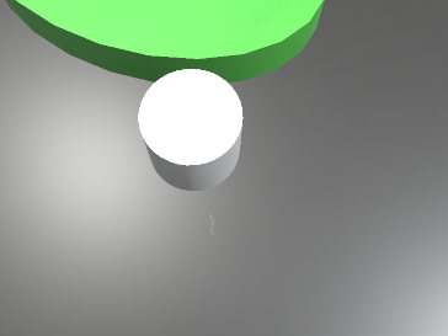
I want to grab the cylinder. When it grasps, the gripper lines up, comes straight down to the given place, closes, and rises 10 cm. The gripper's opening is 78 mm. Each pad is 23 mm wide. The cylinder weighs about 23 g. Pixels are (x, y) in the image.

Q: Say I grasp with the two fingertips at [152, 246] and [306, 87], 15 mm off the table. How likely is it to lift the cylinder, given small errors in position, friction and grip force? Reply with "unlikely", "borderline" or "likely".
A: borderline
